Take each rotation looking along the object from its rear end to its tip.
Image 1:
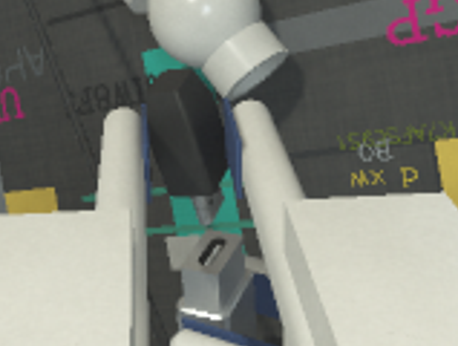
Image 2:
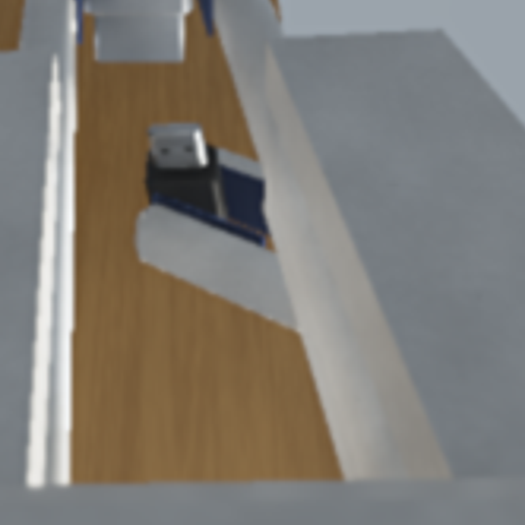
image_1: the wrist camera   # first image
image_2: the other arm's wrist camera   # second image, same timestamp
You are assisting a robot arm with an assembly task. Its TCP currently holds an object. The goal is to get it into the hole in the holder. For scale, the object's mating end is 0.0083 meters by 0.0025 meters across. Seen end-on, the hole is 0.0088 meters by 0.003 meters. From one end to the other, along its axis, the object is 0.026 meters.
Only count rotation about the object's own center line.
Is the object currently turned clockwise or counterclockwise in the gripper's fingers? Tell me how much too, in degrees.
clockwise, 24 deg
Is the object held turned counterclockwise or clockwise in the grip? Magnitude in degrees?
clockwise, 24 deg
